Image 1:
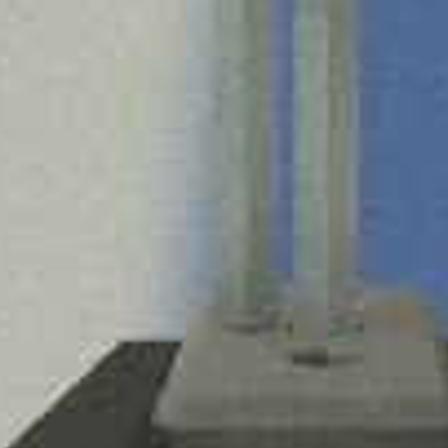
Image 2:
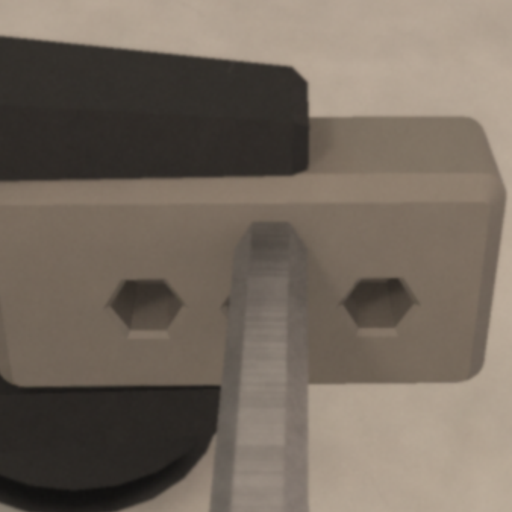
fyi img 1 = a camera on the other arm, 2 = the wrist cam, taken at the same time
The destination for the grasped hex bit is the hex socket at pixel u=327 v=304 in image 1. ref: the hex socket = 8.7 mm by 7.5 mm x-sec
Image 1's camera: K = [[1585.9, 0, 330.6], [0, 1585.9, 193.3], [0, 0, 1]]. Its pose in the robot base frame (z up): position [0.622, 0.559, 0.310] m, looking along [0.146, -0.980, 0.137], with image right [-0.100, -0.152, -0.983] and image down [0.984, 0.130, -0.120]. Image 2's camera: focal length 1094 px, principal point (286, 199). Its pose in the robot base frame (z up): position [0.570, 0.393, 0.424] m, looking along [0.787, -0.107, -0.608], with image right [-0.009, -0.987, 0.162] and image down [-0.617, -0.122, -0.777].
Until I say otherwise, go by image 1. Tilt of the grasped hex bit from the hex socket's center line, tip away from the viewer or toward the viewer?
Away

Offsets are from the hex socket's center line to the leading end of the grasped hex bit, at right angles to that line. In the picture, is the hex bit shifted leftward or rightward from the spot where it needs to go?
It's shifted leftward.

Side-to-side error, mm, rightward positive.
-10 mm

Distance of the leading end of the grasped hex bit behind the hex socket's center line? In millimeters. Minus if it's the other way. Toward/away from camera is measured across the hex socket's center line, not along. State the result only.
-13

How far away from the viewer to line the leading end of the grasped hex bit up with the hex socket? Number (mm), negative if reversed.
+13
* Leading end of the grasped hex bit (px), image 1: (248, 324)
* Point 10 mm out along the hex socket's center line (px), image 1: (327, 225)
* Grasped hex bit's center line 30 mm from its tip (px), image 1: (245, 68)
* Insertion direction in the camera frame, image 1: [0.00, 0.99, 0.13]
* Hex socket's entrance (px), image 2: (378, 307)
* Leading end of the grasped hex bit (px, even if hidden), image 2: (271, 245)
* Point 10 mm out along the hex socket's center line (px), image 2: (387, 362)
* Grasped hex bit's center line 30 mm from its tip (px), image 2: (262, 433)
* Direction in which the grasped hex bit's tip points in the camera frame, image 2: [0.02, -0.53, 0.84]
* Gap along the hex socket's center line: 0 mm
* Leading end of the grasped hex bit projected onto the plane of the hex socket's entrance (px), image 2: (271, 244)
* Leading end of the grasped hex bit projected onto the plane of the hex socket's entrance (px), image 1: (248, 326)

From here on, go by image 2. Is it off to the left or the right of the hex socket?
left
